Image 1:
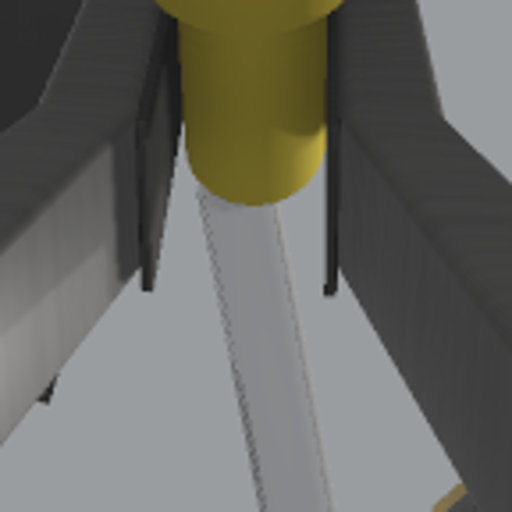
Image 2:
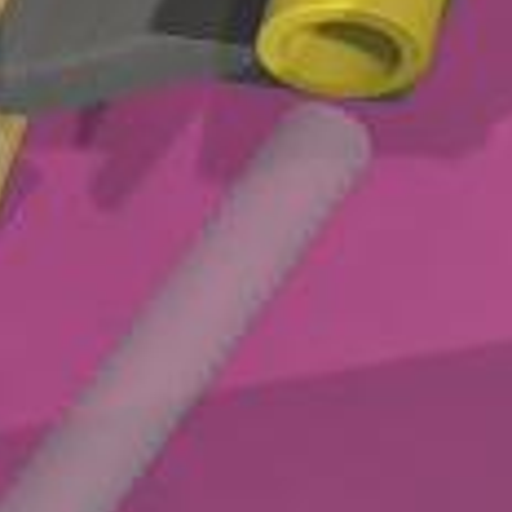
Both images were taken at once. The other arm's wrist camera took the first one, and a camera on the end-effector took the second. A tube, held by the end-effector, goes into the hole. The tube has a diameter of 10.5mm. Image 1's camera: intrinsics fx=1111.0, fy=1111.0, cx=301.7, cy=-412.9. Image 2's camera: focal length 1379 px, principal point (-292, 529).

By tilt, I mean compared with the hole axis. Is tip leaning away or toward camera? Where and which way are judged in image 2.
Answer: away
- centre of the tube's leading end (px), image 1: (236, 184)
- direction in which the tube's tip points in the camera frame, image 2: [0.61, -0.78, 0.13]
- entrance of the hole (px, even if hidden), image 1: (255, 143)
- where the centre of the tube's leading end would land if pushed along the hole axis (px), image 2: (345, 68)
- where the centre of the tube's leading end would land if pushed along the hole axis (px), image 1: (234, 140)
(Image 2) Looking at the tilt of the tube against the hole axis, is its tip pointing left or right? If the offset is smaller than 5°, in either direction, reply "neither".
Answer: right
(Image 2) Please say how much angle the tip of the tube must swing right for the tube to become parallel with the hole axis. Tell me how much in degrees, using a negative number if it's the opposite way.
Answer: -18
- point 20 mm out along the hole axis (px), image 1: (257, 243)
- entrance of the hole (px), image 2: (339, 54)
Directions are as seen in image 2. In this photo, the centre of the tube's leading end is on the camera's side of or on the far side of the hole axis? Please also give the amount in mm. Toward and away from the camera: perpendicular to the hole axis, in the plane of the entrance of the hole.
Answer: far side, 2.6 mm
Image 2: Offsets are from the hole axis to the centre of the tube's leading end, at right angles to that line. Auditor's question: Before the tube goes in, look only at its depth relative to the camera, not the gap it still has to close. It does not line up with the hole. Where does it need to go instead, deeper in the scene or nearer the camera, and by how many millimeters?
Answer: Nearer the camera, 2.6 mm
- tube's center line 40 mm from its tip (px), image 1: (284, 441)
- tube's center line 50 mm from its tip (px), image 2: (74, 478)
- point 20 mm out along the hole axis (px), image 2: (295, 215)
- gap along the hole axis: 8.5 mm
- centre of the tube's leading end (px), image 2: (326, 135)
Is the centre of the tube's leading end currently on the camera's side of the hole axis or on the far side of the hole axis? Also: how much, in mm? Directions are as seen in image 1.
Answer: far side, 0.6 mm
